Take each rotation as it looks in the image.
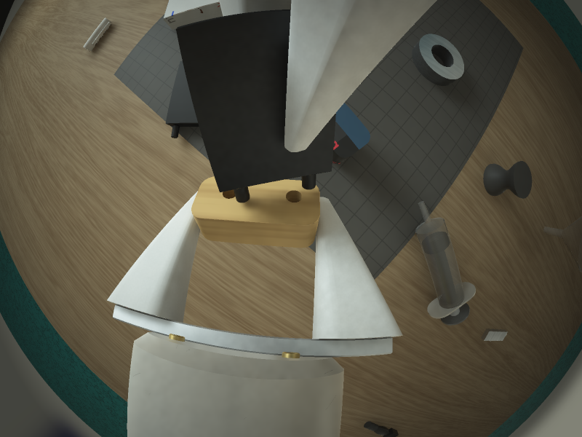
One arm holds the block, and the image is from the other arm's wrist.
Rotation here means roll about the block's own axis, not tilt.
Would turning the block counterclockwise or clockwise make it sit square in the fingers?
Counterclockwise
